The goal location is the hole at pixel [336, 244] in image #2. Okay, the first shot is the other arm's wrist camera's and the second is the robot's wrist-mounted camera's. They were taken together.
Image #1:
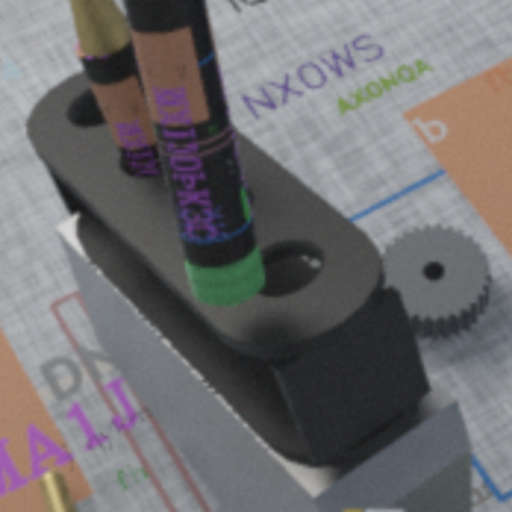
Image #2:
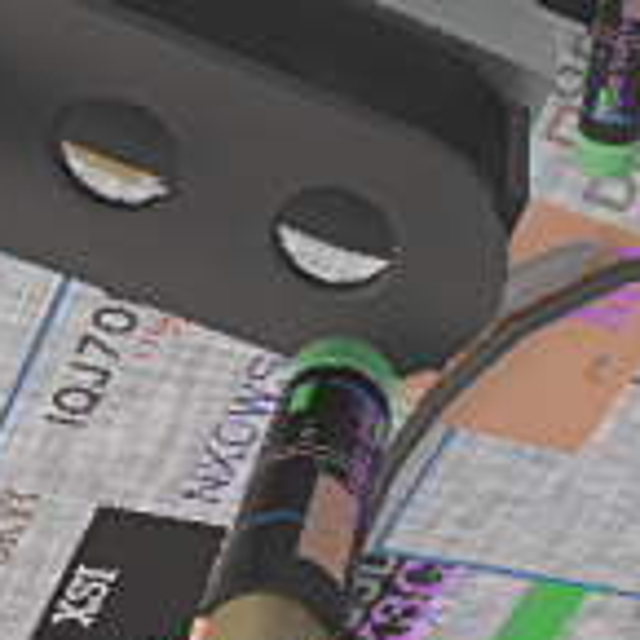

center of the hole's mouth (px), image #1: (284,267)
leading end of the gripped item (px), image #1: (229,288)
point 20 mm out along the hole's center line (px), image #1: (254,190)
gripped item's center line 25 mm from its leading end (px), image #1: (203,173)
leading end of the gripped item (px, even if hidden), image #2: (342,386)
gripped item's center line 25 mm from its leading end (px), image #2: (317,473)
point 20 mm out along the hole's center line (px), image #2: (318,330)
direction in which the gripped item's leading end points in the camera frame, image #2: [-0.02, -0.43, 0.90]
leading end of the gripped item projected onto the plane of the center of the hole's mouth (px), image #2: (349,349)
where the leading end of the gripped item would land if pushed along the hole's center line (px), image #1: (243,321)
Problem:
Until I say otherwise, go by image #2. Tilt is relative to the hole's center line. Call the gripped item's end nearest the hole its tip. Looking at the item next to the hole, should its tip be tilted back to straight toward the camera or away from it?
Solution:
Its tip should be tilted back toward the camera.
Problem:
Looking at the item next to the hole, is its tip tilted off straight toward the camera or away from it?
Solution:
Its tip is tilted off away from the camera.
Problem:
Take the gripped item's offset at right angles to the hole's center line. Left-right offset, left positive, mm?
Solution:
-4.1 mm
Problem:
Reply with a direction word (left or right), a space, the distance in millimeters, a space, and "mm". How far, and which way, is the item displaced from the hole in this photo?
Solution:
right 4.1 mm
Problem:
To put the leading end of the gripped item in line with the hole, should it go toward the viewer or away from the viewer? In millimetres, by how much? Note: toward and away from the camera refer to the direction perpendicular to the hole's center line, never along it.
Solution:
14.8 mm toward
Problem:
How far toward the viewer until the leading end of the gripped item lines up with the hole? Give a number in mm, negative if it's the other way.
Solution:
14.8
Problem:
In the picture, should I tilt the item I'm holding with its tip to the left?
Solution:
Yes
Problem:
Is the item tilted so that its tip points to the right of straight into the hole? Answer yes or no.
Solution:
yes
